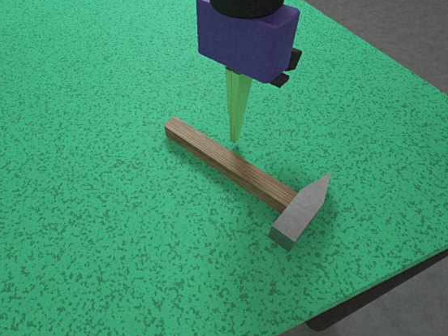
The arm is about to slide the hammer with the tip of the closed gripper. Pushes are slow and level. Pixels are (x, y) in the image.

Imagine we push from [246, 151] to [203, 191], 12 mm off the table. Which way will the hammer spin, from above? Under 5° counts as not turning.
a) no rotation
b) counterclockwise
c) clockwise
b
